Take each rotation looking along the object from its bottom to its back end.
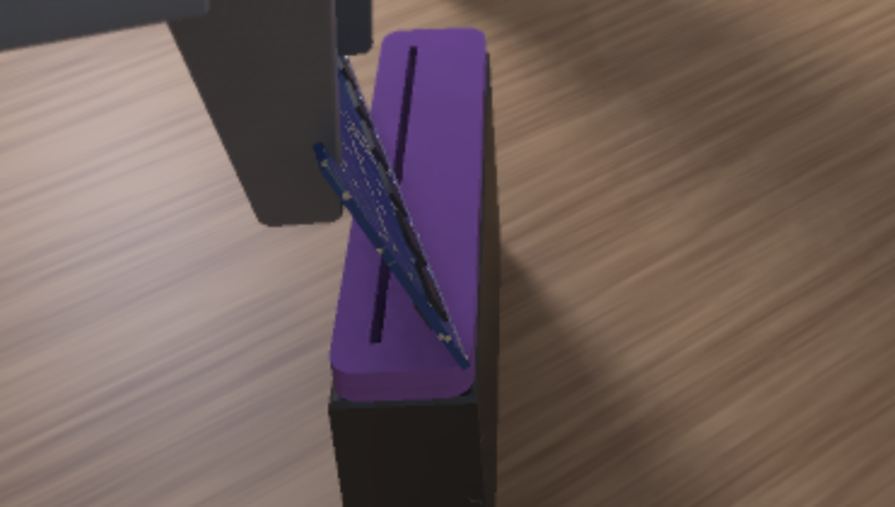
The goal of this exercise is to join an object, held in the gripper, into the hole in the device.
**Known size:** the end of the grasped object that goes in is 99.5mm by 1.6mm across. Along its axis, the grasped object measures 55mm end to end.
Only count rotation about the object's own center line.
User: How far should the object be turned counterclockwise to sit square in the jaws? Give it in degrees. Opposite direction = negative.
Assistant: 16.4
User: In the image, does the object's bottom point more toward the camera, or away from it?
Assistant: Away
